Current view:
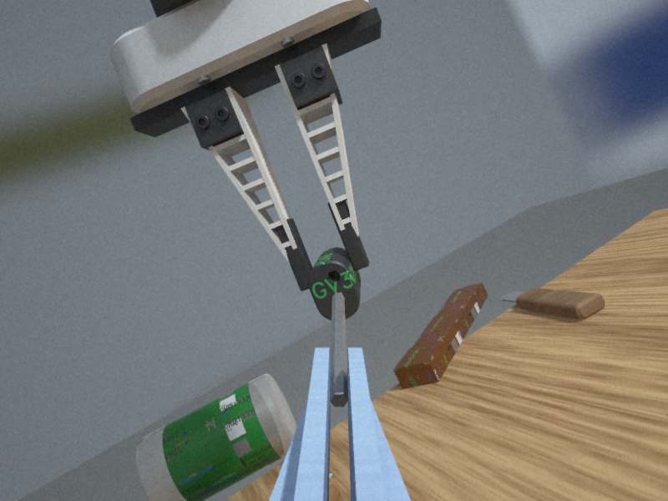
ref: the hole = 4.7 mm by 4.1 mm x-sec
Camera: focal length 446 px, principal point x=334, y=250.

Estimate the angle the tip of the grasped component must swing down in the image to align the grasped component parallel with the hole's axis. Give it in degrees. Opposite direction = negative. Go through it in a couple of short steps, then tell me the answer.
Tip at x=338, y=297
50 mm back along its center line: x=338, y=383
If it were straight, that would be at x=325, y=354
The difference has a component of 29.9 px down in the image
At about 4.3 px/mm, that's 29.9 / 4.3 = 7.0 mm
Its back end leans asin(7.0 / 50) = 8° that way, so its tip points up in the image
Answer: 8
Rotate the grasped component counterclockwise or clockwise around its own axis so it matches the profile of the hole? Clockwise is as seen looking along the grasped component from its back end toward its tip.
Counterclockwise
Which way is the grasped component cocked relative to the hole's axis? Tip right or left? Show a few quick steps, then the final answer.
Tip at x=338, y=297
50 mm back along its center line: x=338, y=383
If it were straight, that would be at x=325, y=354
The difference has a component of 13.5 px right
At about 4.52 px/mm, that's 13.5 / 4.52 = 3.0 mm
Its back end leans asin(3.0 / 50) = 3° that way, so its tip points left
Answer: Left
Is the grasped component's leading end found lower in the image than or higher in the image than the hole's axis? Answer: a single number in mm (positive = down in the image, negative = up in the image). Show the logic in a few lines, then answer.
Tip at x=338, y=297, hole at x=334, y=276
Gap along the axis ≈ 14.2 mm
Pushed straight in, it lands at x=340, y=287
Its miss has a component of 10.8 px down in the image
Scale that way ≈ 2.71 px/mm
Offset = 10.8 / 2.71 = 4.0 mm
Answer: 4.0
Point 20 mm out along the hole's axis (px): x=329, y=289
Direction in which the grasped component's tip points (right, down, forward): [0.01, -0.28, 0.96]
